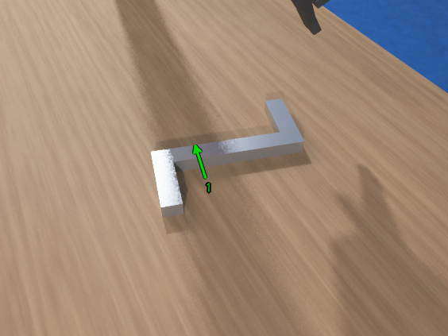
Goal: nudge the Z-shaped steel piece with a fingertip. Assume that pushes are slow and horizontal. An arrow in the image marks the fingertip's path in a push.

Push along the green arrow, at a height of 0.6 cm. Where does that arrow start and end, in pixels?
From (205, 177) to (195, 146)

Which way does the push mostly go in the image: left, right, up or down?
up

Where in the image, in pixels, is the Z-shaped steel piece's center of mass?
(228, 151)

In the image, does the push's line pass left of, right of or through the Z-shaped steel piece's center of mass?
Left of it

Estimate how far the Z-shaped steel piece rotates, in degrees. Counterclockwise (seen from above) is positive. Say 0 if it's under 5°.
-21
